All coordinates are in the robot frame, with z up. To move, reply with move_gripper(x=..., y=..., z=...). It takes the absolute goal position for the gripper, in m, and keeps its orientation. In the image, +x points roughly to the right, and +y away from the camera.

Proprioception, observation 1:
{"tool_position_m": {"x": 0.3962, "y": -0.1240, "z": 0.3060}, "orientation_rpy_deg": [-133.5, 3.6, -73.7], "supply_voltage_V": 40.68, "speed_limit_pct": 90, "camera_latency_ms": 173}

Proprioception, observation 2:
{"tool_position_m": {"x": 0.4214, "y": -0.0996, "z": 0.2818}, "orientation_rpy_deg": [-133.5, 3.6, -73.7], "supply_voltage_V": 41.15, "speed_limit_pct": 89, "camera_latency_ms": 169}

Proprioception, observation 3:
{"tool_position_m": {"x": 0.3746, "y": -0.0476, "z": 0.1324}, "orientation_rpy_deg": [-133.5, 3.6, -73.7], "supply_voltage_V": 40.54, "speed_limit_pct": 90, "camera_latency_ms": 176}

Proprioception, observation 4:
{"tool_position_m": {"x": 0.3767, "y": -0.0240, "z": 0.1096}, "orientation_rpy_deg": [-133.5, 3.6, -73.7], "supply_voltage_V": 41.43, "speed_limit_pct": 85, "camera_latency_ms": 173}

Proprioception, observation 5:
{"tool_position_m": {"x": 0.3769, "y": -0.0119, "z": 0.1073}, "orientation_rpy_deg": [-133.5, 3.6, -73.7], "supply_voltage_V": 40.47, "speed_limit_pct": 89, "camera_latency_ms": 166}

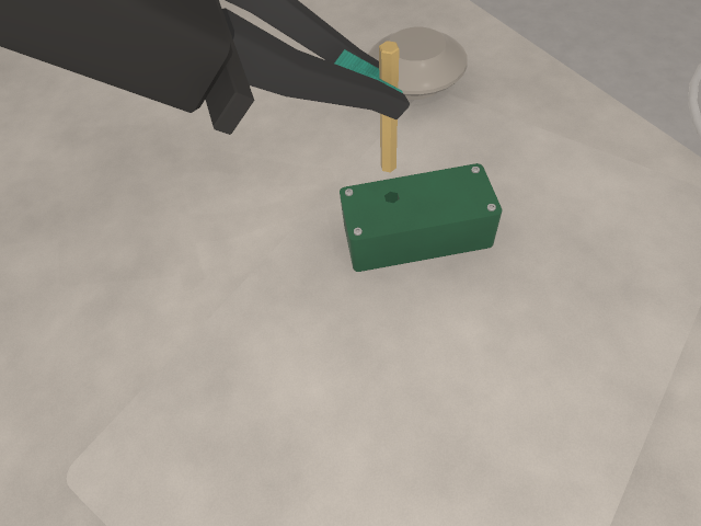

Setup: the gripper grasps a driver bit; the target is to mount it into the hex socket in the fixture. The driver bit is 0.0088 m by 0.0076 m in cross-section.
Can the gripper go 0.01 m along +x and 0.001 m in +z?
move_gripper(x=0.3869, y=-0.0119, z=0.1083)
